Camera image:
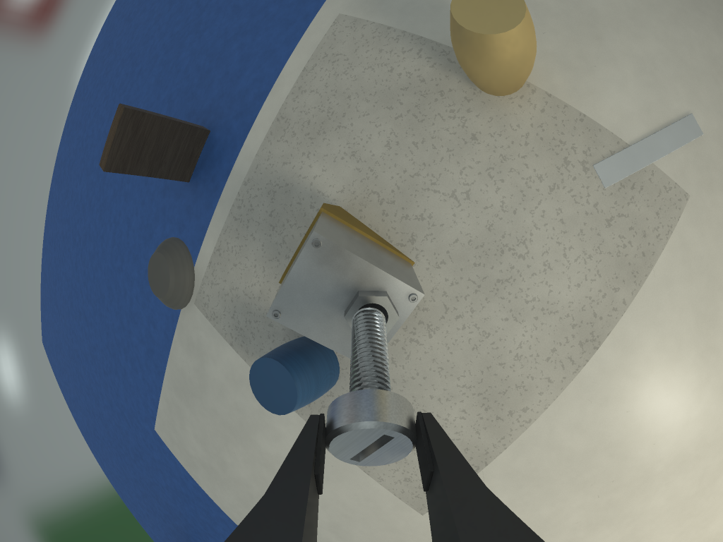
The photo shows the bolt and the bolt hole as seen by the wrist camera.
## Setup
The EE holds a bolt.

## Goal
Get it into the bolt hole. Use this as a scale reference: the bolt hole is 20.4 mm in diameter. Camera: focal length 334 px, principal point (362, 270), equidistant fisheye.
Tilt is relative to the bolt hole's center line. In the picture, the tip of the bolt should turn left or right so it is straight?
left
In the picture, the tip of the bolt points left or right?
right
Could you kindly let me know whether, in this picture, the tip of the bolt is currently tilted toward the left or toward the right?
The tip is tilted toward the right.
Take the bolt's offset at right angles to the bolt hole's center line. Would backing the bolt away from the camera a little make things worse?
No
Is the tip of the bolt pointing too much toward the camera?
Yes
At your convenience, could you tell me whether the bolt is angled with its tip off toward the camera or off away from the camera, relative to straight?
Toward
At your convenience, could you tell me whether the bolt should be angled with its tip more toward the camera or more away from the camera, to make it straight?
Away
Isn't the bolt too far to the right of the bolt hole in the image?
No
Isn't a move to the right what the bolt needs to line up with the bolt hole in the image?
Yes
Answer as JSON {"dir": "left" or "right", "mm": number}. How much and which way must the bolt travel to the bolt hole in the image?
{"dir": "right", "mm": 2}
